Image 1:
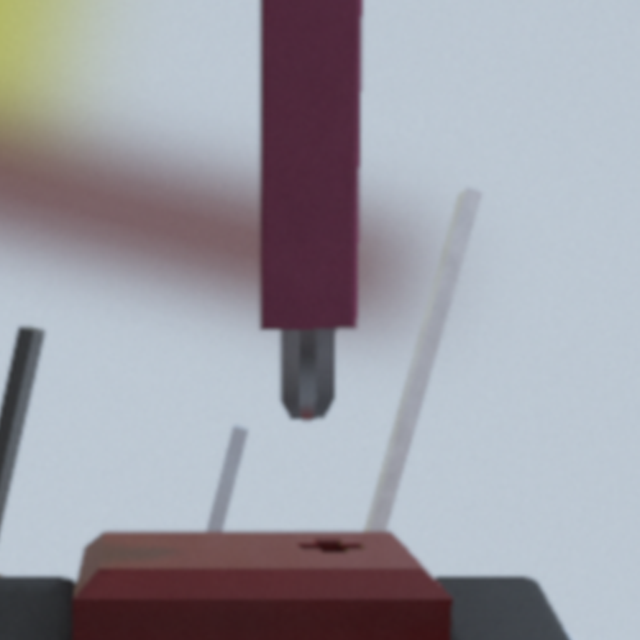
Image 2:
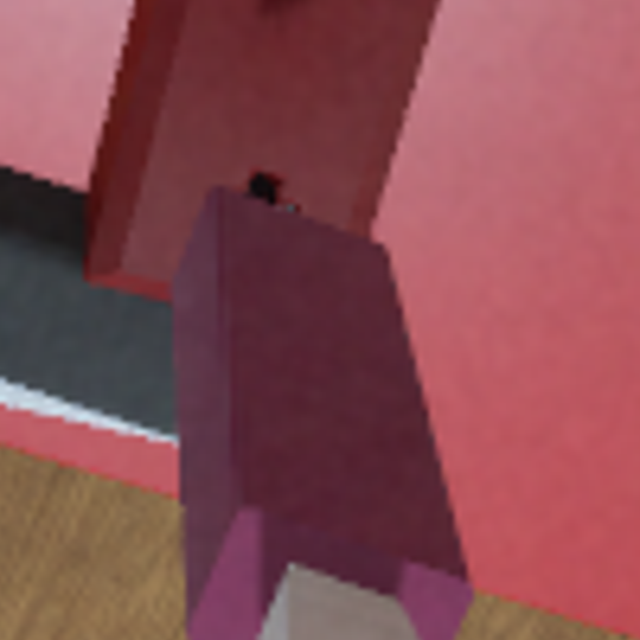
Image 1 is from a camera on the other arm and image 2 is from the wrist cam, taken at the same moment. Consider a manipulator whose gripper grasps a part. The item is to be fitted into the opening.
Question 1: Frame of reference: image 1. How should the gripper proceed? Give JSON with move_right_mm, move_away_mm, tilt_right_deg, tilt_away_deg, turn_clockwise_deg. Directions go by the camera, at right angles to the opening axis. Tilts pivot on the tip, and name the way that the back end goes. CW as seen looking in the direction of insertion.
{"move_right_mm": 1.9, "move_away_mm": 0.2, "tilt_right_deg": 1, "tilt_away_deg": 0, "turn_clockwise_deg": -6}
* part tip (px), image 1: [307, 418]
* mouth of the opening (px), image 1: [330, 545]
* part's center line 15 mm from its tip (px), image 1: [309, 193]
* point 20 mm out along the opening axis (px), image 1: [340, 255]
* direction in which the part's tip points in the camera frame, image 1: [0.02, 0.98, 0.22]
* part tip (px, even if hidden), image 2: [274, 232]
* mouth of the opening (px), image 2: [257, 212]
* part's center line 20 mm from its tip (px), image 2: [293, 364]
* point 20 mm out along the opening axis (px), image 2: [272, 341]
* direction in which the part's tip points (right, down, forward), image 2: [-0.02, -0.44, 0.90]
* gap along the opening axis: 9 mm
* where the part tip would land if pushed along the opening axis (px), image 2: [267, 179]
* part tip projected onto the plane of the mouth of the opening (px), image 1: [303, 545]

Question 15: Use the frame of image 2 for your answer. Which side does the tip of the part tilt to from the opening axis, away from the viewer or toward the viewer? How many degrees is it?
1° away
